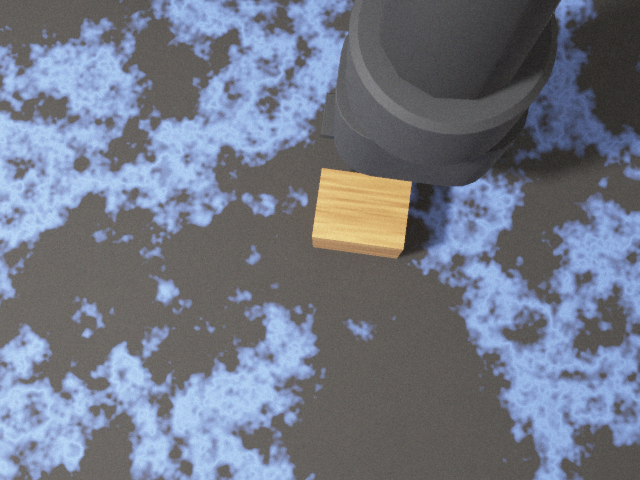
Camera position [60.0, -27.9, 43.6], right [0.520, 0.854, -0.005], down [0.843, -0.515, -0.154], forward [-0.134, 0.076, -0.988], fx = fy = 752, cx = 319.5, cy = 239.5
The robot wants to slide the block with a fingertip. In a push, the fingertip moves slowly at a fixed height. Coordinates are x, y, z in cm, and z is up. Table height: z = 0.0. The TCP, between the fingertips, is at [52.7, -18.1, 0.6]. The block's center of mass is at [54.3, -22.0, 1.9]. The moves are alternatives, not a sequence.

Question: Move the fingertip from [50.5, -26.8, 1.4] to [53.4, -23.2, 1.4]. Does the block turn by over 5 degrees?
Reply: No

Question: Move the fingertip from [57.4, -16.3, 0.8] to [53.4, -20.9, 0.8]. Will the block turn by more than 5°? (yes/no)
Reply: yes

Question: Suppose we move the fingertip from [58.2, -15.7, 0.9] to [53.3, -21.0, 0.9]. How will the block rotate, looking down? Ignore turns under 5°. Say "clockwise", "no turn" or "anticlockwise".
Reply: anticlockwise

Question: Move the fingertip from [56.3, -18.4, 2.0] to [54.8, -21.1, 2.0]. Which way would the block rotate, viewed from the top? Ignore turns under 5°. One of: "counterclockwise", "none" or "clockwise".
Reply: none

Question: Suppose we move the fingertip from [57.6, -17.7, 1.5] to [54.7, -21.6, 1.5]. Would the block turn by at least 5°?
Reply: No

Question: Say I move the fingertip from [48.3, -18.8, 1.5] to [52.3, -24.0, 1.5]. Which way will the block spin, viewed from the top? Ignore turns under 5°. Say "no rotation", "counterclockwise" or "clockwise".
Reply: counterclockwise

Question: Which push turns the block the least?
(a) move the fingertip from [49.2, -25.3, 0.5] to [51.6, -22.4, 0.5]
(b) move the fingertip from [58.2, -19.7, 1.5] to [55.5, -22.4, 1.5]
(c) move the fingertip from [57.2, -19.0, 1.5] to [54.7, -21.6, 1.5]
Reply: (c)
